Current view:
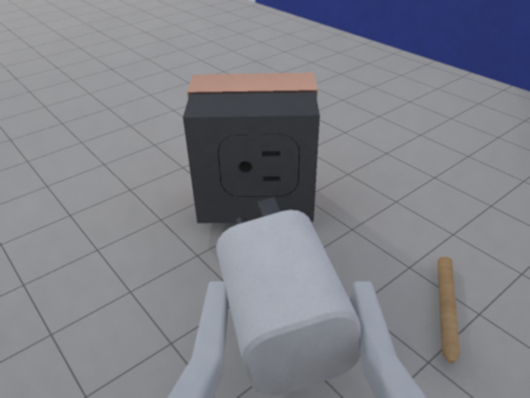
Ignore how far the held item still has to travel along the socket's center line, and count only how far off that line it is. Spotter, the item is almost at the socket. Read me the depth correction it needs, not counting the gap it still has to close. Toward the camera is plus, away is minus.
+0.9 mm

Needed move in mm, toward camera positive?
0.9 mm

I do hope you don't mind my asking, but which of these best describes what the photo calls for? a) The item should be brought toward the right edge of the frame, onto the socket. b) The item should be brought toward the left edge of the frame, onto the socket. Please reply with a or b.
a

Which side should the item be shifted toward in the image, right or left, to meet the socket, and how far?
Right, 1.0 mm

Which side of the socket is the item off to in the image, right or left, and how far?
Left, 1.0 mm

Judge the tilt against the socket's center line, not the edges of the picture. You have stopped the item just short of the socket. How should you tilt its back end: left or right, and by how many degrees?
Left, 14°

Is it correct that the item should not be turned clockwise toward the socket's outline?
No

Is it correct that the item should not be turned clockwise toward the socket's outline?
No

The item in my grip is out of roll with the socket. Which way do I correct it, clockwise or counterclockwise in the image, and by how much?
Clockwise, by 9°.
